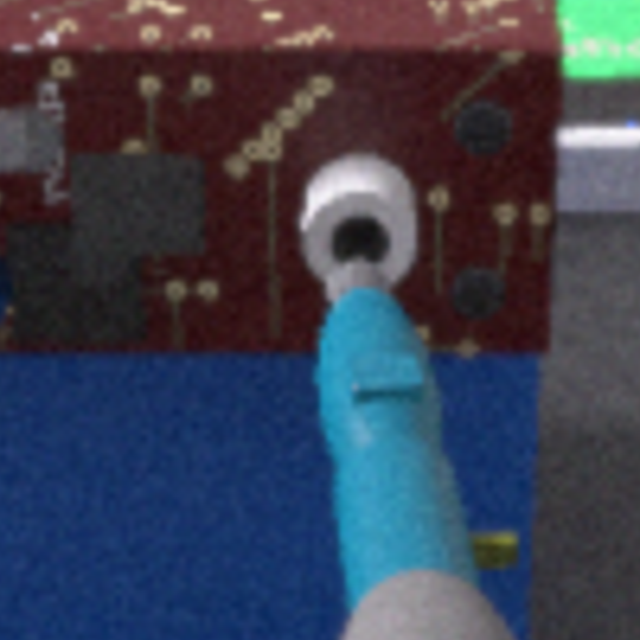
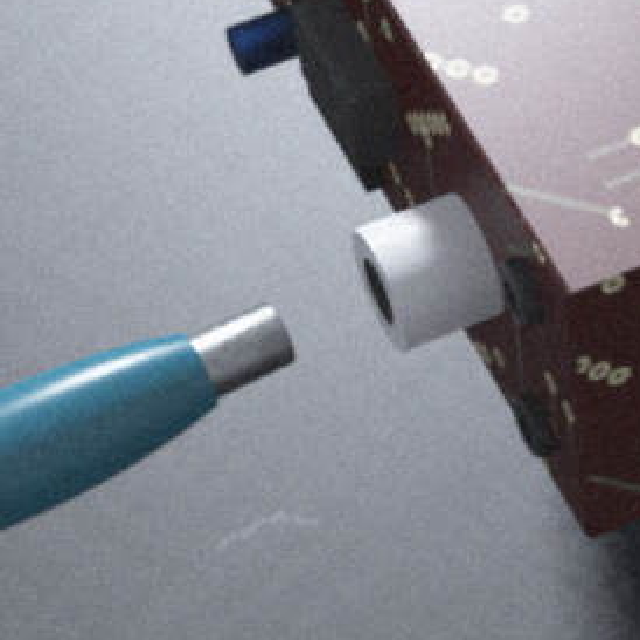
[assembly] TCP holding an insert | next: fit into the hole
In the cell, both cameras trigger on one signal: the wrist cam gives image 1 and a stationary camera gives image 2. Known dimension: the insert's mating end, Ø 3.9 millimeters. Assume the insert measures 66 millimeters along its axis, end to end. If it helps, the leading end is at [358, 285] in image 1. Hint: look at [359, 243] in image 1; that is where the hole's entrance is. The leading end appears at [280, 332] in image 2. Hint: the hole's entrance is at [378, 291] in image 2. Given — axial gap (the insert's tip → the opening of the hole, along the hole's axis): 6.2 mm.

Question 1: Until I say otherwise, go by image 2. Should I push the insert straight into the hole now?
No. Tilt the insert's back end 4 deg up in the image and 3 deg farther from the camera, pivoting on its leading end. Then push it straight in.
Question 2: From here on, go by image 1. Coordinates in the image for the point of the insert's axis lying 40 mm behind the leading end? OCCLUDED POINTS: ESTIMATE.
[417, 610]
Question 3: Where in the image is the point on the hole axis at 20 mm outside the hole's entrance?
[359, 378]
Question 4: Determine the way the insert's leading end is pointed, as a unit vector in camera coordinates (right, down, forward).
[-0.08, -0.56, 0.82]
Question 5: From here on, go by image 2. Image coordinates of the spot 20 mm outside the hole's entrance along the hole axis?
[52, 418]
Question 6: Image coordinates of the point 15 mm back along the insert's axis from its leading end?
[40, 443]
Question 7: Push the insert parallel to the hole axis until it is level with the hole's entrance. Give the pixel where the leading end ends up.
[378, 293]
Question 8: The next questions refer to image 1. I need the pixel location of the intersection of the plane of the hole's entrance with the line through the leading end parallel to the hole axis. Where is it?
[358, 247]
